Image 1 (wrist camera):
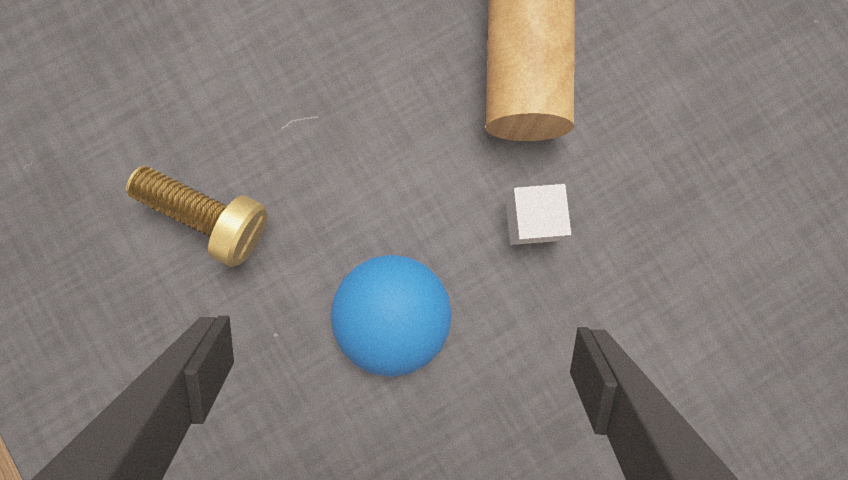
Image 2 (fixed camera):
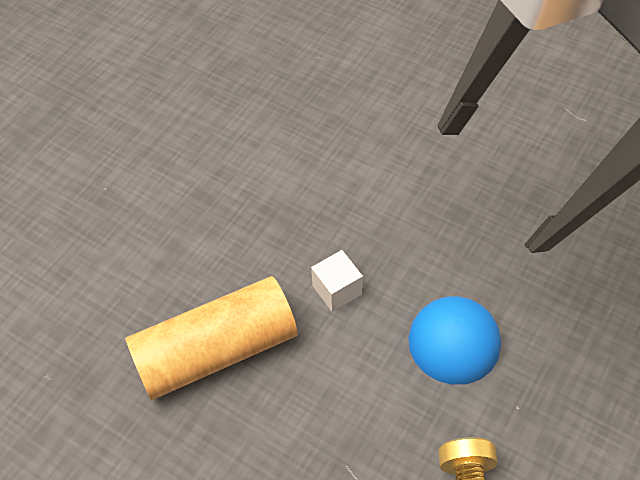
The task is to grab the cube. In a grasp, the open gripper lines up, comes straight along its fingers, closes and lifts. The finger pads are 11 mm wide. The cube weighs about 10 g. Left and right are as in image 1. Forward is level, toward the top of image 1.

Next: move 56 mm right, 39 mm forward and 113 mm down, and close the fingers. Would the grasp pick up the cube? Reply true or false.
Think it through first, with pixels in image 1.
Open fingertips: (456, 228) and (623, 234)
Their height above the table: 31 mm
Way in: clear.
Between the pads: nothing. They close 7 mm short of it.
Answer: false
